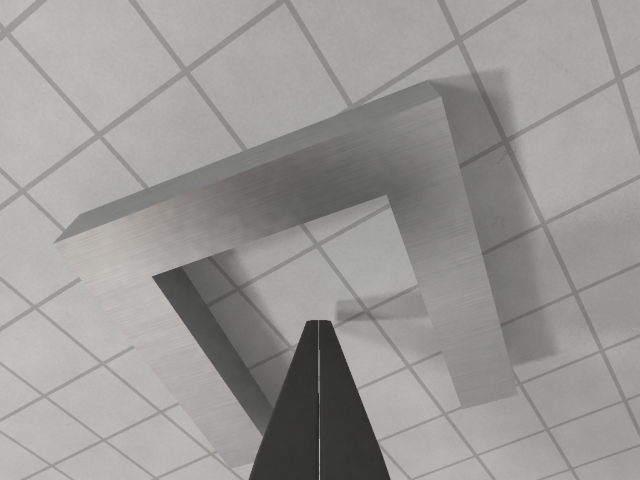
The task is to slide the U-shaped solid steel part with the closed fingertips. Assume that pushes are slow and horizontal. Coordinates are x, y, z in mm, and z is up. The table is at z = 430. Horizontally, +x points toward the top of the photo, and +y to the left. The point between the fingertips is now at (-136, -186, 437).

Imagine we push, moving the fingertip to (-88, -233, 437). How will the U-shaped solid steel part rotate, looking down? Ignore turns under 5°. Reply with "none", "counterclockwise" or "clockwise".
counterclockwise

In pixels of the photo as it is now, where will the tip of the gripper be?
(503, 180)

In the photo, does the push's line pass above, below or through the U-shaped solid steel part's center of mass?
Below it
